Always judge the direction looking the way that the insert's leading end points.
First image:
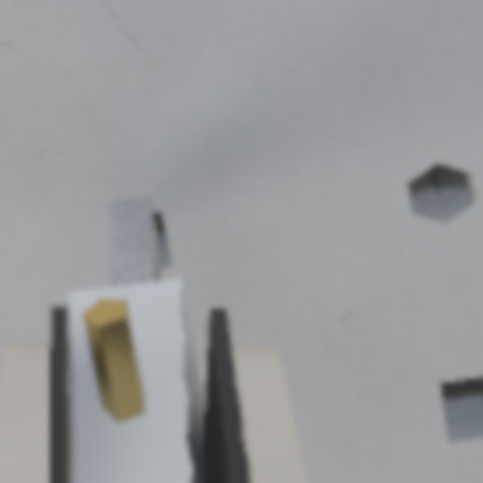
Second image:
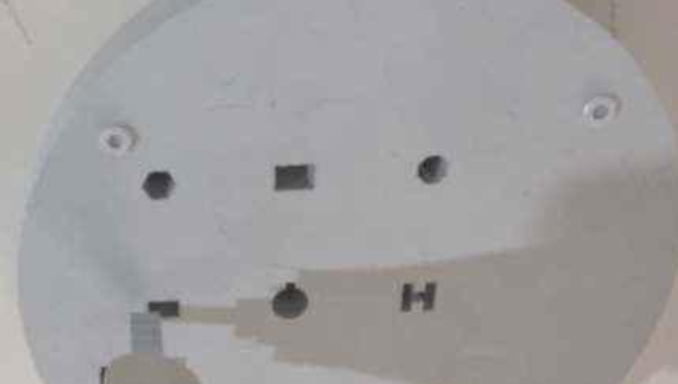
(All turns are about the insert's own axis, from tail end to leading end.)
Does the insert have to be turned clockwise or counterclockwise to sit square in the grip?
clockwise

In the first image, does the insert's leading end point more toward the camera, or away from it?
away

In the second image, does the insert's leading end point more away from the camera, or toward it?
away
